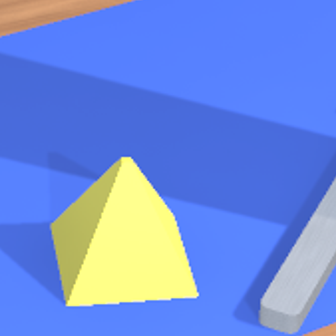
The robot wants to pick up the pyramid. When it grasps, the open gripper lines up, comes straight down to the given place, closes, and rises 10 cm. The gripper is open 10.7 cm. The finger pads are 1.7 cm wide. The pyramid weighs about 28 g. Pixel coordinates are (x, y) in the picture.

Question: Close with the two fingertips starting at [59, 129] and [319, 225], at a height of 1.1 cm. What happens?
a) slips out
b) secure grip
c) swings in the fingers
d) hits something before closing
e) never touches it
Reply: e
